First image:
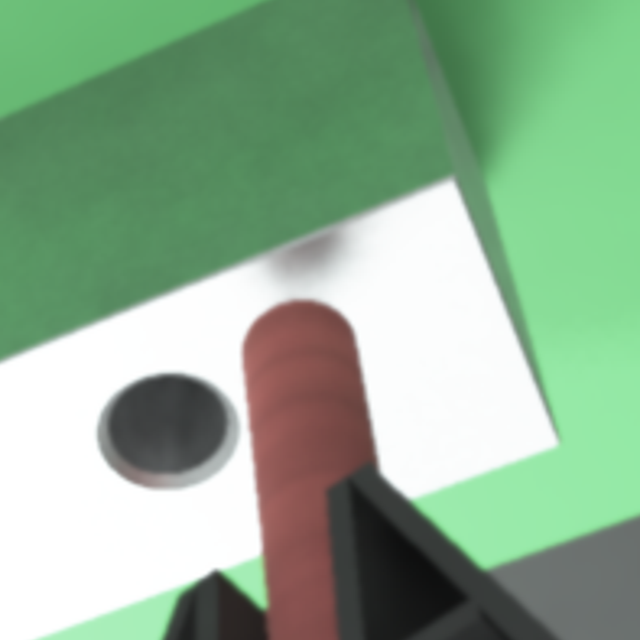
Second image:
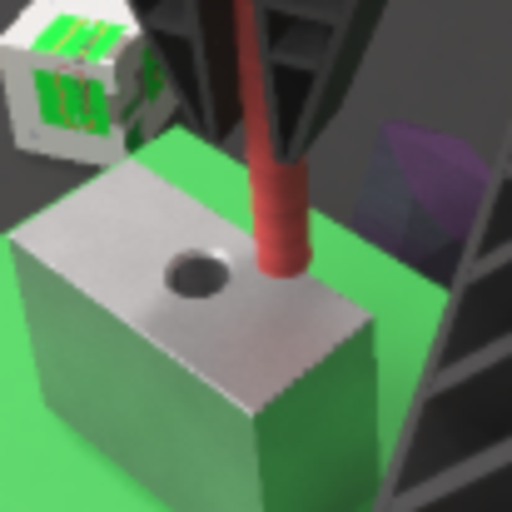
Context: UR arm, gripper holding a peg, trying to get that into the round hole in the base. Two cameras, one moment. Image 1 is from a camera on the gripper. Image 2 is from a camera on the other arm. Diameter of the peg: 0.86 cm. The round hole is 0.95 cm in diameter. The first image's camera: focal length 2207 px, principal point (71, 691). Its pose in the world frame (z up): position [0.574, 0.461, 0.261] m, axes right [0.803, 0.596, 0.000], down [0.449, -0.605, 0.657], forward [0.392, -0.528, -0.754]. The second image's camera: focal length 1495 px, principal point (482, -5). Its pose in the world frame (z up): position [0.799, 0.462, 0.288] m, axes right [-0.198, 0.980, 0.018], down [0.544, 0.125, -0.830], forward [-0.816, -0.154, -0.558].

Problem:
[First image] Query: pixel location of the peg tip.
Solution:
(299, 350)
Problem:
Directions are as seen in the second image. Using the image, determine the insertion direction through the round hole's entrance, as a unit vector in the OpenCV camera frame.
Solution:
[-0.02, 0.83, 0.56]
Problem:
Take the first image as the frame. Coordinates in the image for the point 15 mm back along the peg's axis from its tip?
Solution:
(316, 471)
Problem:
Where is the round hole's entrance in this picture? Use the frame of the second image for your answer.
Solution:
(199, 272)
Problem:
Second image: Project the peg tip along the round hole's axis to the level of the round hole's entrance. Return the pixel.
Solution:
(286, 288)
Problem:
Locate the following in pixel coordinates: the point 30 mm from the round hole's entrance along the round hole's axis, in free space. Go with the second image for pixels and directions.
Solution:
(182, 124)
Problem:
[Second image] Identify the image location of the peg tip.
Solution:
(284, 259)
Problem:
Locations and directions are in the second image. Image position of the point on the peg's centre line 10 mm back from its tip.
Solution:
(281, 210)
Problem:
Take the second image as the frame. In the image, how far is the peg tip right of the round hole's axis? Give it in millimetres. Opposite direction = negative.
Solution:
13
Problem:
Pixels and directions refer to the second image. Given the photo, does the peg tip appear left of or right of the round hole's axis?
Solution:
Right
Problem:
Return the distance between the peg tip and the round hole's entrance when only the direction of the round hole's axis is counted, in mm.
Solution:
6
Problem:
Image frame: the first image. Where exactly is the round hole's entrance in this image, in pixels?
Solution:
(168, 432)
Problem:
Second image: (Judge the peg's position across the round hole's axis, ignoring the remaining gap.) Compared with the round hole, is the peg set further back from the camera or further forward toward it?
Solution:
Further forward
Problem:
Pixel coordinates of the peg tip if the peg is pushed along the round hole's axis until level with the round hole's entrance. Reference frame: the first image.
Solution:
(292, 305)
